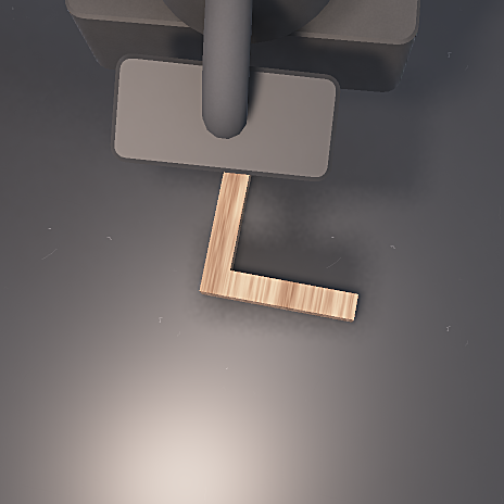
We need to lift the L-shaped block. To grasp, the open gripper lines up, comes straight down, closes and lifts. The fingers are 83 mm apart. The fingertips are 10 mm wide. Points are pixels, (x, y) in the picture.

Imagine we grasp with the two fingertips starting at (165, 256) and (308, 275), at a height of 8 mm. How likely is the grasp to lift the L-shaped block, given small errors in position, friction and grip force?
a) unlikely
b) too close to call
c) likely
b
